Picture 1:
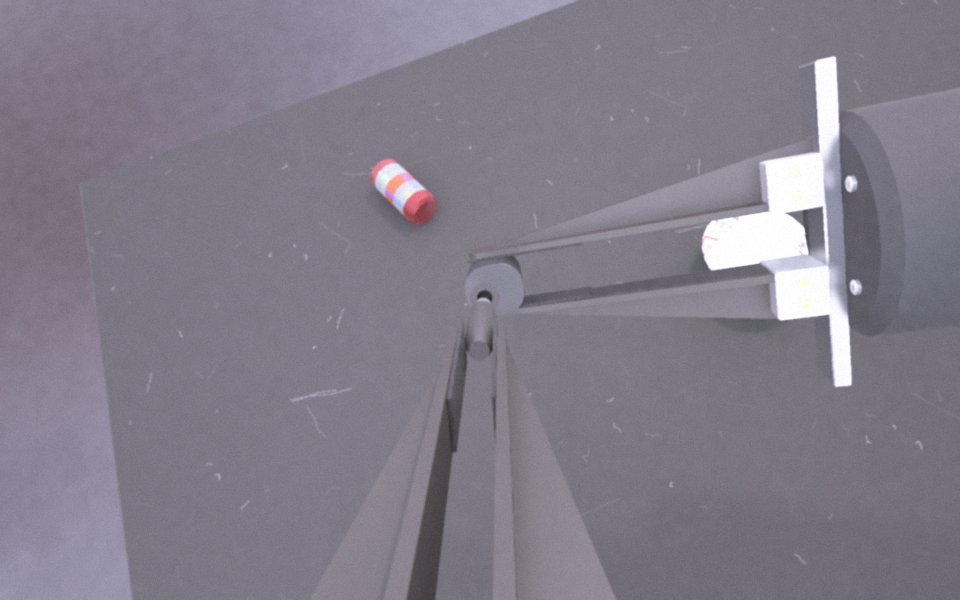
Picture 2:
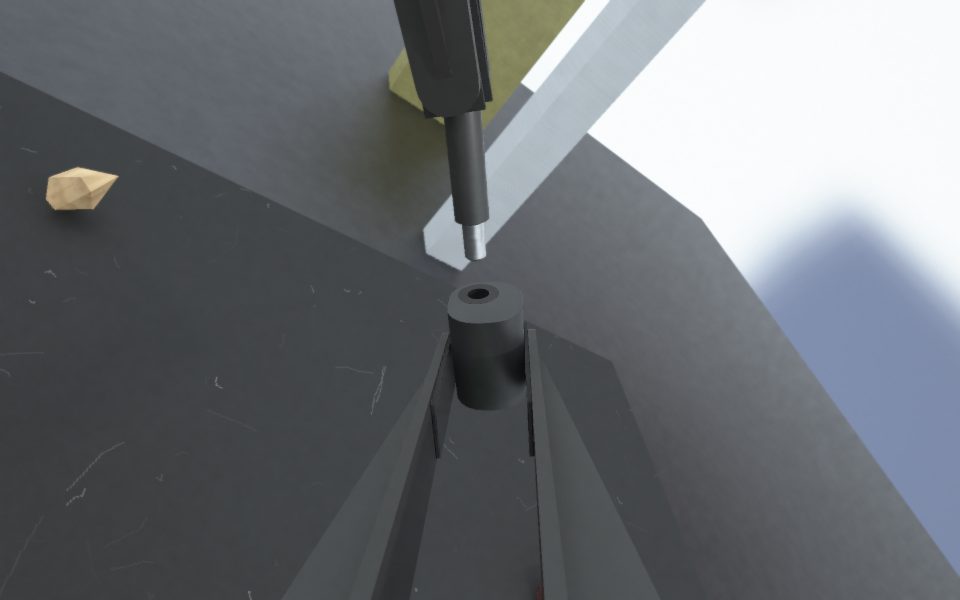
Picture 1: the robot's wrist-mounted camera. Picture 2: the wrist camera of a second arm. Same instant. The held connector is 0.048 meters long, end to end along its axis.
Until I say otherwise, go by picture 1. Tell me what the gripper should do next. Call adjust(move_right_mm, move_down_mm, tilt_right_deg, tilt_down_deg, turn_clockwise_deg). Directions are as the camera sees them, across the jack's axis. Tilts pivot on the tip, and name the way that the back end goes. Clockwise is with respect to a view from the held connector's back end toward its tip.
adjust(0.2, 0.1, 0, 0, 0)
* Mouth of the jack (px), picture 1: (484, 297)
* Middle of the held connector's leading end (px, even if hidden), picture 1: (483, 304)
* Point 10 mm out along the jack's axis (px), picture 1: (483, 304)
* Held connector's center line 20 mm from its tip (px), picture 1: (481, 321)
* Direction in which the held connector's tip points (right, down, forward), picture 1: [0.03, -0.25, 0.97]
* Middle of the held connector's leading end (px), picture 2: (475, 258)
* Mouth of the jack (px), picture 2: (478, 293)
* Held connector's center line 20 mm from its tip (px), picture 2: (468, 183)
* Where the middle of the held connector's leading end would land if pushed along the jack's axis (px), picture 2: (478, 293)
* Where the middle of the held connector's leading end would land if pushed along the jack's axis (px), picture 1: (484, 297)
